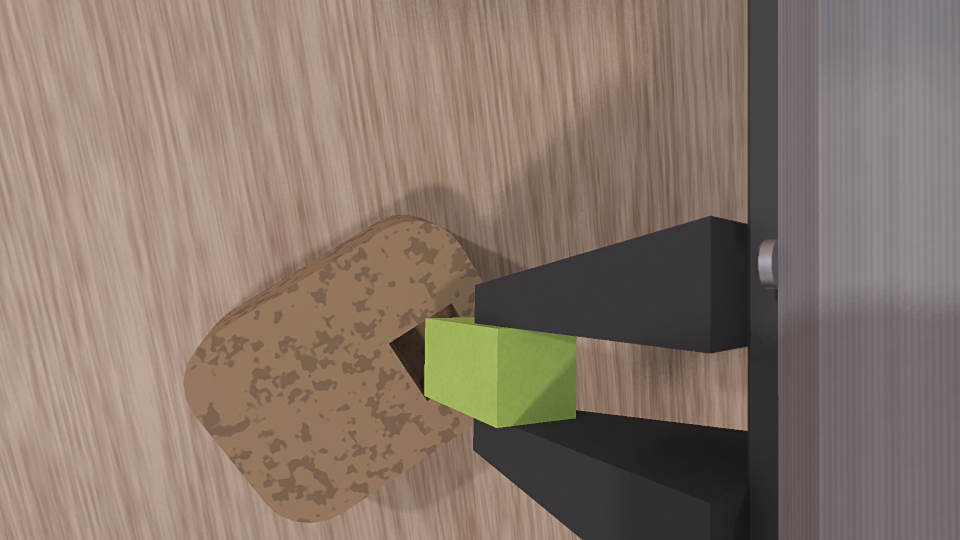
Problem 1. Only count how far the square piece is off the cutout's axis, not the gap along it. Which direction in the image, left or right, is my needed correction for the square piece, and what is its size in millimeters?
Left, 2.7 mm

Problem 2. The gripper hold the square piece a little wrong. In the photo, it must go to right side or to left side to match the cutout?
Left side

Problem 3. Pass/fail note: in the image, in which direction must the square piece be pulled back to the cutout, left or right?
Left

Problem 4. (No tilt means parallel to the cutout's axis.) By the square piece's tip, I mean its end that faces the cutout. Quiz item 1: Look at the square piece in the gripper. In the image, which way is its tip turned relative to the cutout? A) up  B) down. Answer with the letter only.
B

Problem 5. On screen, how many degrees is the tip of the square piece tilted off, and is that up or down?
9°, down

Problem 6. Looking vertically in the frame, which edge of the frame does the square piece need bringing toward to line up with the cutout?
The bottom edge

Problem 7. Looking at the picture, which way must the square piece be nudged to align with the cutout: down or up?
Down

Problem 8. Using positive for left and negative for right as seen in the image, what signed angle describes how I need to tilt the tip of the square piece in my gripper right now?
-14°

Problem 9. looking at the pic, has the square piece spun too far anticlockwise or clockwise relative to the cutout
clockwise

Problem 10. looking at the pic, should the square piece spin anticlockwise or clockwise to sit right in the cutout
anticlockwise

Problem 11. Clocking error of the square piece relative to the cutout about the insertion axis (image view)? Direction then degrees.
CW 35 deg
